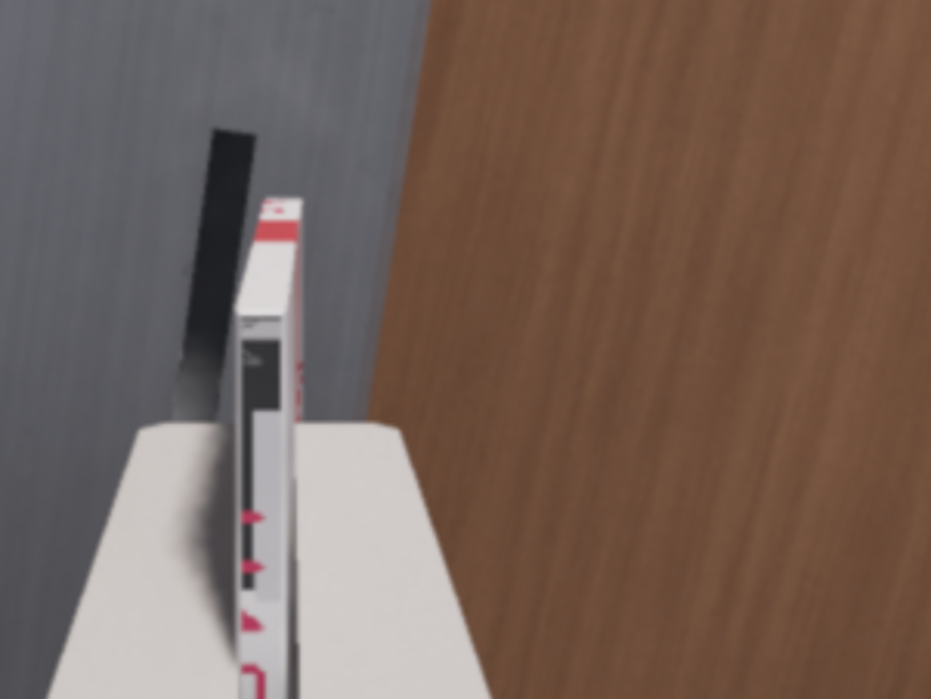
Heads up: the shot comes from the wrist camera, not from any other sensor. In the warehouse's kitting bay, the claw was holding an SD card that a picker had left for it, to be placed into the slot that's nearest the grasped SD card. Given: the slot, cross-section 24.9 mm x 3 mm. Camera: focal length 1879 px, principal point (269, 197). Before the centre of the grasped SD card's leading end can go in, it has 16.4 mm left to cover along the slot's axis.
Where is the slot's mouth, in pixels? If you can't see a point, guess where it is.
(209, 311)
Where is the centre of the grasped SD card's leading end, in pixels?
(283, 397)
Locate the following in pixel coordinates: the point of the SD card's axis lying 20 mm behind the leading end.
(271, 500)
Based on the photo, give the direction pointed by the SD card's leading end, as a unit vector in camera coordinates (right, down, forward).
[0.04, -0.15, 0.99]
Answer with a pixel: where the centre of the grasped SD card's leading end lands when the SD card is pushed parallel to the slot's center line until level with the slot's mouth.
(279, 337)
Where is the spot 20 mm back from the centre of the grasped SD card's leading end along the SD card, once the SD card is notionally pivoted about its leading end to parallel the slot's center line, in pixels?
(289, 499)
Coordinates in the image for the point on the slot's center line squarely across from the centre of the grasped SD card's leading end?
(202, 367)
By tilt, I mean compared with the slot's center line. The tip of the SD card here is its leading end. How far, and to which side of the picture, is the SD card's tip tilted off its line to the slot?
3° to the right
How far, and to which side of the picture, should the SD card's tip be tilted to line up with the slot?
3° to the left
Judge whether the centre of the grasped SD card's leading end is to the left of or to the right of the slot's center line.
right
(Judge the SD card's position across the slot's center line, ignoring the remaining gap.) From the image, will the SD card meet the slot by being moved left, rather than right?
Yes
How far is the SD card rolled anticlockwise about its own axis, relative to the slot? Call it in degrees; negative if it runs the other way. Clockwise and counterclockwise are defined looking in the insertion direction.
8
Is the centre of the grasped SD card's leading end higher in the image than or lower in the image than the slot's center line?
lower
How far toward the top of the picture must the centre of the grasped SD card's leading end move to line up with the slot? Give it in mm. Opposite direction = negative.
1.8
